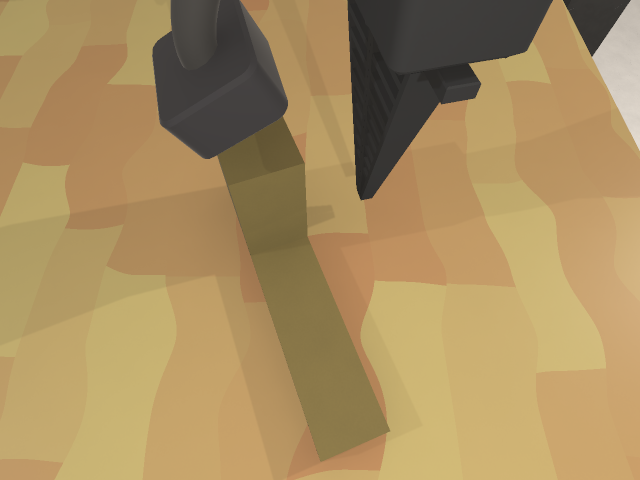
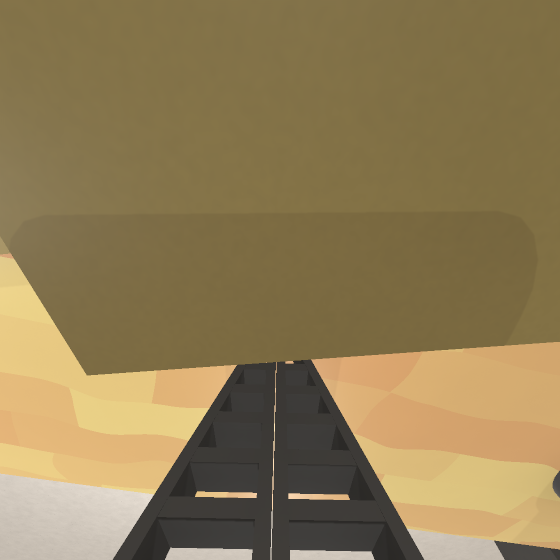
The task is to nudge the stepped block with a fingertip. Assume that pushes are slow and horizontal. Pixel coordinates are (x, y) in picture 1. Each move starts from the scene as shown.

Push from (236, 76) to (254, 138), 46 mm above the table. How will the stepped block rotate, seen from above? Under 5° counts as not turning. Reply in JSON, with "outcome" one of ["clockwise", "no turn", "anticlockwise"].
{"outcome": "no turn"}

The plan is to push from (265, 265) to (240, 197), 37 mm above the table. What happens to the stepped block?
It slides, and turns clockwise by about 15° (seen from above).

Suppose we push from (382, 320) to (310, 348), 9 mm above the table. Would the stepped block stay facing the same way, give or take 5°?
No
